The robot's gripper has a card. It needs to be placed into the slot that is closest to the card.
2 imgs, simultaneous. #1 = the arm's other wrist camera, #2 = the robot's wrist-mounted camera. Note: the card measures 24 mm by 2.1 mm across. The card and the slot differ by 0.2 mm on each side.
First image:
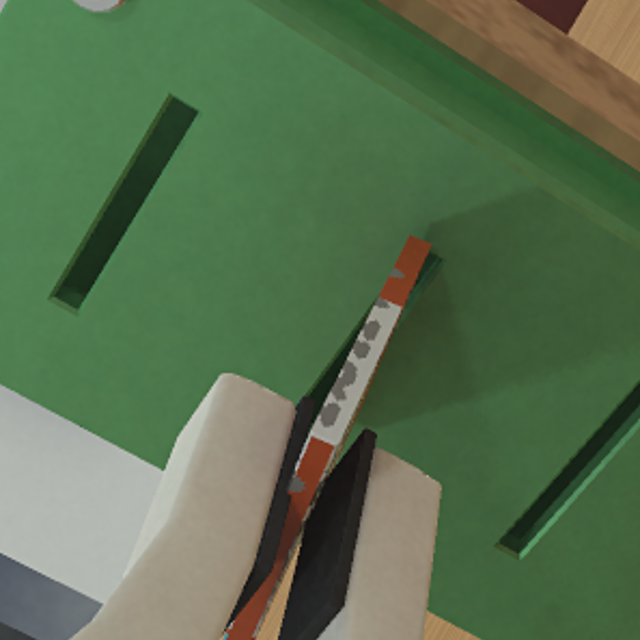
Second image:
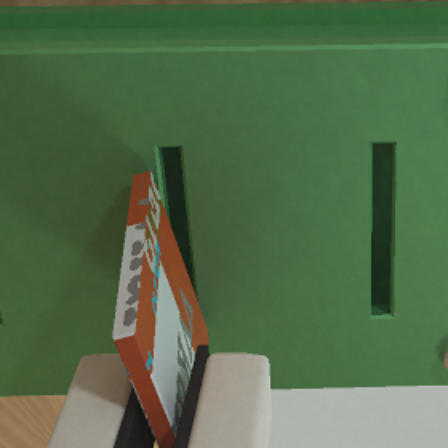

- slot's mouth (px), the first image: [360, 348]
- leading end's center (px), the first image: [375, 344]
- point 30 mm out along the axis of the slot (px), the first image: [295, 569]
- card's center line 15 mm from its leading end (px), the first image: [332, 434]
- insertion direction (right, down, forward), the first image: [0.03, -0.48, 0.88]
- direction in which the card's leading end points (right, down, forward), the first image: [0.11, -0.42, 0.90]
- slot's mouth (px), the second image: [178, 238]
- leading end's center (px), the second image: [172, 257]
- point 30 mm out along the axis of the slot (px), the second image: [140, 398]
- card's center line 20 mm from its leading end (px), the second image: [168, 357]
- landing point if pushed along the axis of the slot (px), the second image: [174, 252]
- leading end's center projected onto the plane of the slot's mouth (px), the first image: [377, 338]
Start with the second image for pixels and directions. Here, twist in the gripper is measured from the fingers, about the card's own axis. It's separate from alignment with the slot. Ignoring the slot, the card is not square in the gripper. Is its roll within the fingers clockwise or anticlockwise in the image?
Anticlockwise
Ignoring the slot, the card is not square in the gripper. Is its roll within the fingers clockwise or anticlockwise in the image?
Anticlockwise
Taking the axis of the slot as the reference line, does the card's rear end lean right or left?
right
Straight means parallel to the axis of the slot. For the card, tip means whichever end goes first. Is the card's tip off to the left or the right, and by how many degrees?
The left, 5°
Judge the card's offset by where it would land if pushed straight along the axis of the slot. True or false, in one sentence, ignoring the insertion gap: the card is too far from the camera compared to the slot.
True, it is too far from the camera.
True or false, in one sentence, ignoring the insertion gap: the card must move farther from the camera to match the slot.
False, it must not move farther from the camera.
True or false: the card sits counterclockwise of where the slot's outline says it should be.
True.
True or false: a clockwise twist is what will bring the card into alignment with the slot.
True
